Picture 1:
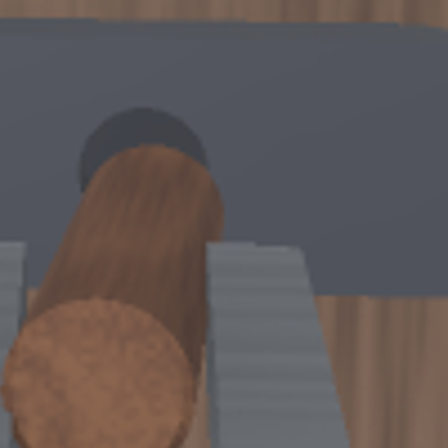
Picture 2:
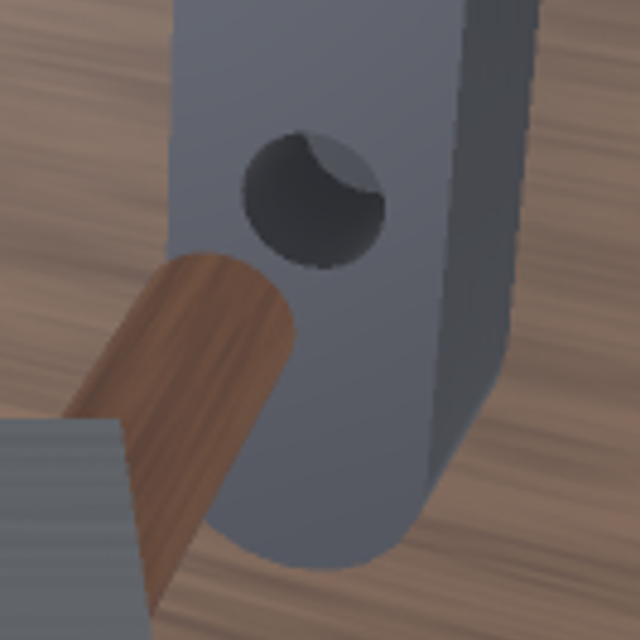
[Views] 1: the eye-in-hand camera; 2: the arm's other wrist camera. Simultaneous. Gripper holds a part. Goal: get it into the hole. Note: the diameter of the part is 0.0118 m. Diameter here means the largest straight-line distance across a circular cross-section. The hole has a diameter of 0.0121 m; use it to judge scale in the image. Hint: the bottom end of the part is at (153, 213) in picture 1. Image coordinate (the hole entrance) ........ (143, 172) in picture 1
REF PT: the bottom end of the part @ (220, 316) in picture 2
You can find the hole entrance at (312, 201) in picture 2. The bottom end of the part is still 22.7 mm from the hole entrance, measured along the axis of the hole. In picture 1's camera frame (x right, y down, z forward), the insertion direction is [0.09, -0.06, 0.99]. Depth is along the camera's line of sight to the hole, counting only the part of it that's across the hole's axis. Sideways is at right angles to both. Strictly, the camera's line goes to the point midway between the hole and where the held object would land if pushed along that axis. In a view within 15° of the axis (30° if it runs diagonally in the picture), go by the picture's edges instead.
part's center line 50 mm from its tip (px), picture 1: (102, 376)
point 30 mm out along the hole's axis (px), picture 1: (147, 222)
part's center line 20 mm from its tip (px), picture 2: (132, 466)
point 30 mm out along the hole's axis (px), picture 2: (178, 366)
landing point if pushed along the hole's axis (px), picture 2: (317, 196)
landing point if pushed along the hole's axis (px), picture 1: (149, 177)

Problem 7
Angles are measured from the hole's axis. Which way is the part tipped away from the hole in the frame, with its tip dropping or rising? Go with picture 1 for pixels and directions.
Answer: rising

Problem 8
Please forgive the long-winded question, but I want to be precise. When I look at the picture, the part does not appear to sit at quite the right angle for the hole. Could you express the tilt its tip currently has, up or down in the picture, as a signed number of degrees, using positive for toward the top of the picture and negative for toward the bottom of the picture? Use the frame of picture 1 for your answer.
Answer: +3°

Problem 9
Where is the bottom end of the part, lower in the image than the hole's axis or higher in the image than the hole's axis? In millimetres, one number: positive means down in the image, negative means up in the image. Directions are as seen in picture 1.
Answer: 0

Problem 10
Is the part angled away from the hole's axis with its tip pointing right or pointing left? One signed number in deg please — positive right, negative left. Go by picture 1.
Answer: 4

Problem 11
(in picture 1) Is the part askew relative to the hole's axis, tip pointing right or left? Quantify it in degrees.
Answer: right, 4°
